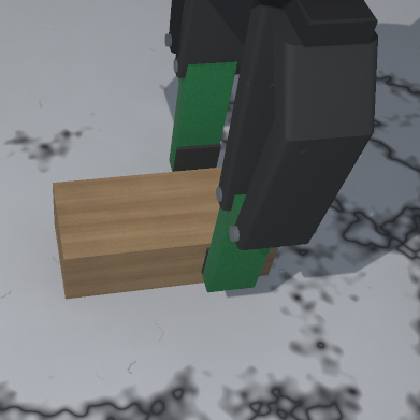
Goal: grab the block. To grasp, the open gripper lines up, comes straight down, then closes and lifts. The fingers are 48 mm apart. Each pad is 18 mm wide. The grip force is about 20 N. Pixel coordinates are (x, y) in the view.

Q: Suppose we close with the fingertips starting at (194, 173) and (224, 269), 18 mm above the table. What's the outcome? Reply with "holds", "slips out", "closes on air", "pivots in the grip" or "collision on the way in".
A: holds
